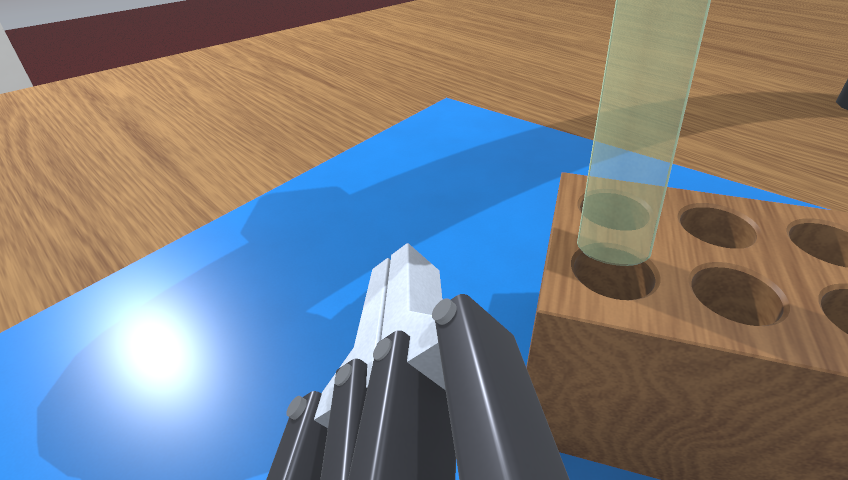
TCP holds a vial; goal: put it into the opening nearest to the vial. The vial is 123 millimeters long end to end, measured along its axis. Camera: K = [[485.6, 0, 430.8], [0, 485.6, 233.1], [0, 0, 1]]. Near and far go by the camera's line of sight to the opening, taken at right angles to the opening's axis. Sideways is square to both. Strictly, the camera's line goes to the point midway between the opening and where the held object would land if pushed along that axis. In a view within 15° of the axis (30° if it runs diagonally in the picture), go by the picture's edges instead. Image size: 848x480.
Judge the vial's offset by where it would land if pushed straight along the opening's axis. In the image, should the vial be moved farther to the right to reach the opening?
Yes

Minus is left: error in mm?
-1.9 mm

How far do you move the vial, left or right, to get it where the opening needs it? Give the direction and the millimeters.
1.9 mm right

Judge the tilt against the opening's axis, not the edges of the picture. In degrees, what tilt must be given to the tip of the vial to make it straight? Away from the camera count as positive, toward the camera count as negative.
+11.9°

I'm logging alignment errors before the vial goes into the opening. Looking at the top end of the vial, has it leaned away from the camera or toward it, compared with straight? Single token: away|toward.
away

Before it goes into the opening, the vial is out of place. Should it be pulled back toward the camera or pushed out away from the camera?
Pulled back

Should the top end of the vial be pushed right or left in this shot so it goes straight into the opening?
Right.

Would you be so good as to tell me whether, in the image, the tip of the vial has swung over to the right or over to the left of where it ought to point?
It has swung 4.4° over to the right.
